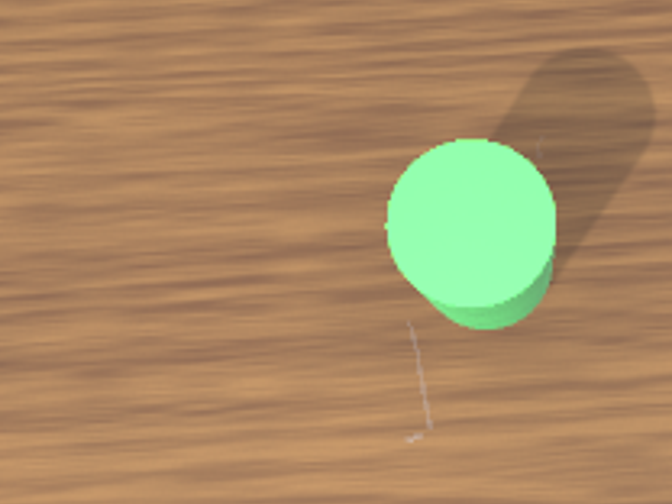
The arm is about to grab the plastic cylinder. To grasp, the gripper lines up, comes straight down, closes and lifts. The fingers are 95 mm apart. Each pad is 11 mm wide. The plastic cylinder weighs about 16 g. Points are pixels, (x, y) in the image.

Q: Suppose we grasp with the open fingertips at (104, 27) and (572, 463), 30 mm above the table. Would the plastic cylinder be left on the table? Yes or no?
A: Yes
